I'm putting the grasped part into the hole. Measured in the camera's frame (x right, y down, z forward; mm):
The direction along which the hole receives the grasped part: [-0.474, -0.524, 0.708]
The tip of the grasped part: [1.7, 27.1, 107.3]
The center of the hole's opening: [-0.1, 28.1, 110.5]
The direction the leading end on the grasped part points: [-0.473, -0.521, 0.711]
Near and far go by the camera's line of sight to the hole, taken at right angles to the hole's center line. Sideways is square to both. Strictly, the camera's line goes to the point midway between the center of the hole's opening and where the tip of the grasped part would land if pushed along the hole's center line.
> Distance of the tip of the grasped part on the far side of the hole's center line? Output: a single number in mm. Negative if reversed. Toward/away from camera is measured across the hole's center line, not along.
-2.3
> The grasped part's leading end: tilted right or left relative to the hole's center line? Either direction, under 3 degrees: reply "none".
none
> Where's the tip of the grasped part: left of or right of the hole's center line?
right
